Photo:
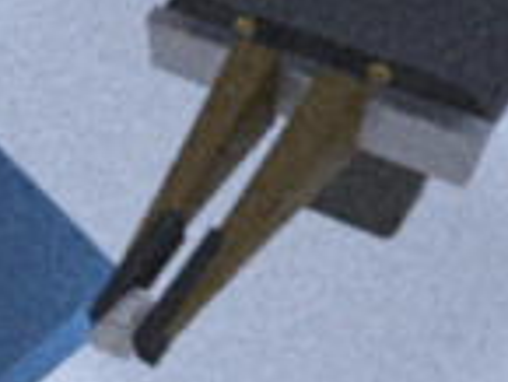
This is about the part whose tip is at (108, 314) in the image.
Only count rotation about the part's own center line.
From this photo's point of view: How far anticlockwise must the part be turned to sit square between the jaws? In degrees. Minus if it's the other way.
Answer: +17

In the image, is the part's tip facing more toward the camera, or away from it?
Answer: toward

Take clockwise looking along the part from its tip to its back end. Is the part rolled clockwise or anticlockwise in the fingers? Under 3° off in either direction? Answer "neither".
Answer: clockwise
